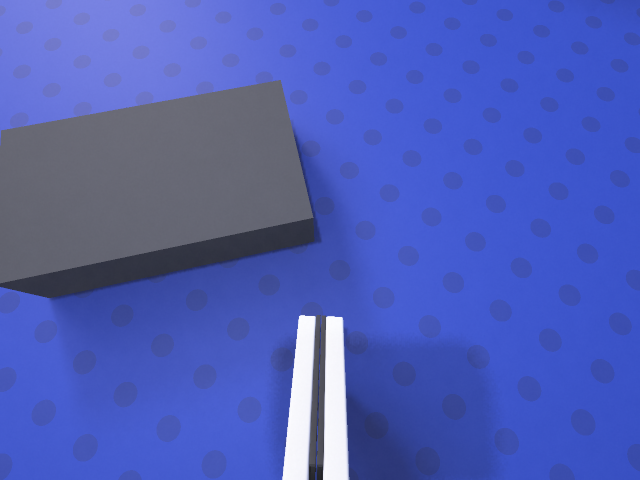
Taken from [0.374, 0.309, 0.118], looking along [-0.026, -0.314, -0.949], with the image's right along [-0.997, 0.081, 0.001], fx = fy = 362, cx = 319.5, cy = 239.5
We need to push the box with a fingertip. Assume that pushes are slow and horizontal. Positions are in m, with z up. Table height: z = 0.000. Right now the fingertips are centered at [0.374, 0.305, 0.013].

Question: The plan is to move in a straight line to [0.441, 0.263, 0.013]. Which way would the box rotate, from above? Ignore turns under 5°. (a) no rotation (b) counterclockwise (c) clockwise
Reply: c

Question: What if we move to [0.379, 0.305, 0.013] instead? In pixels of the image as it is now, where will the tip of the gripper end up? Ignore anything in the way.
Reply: [300, 345]
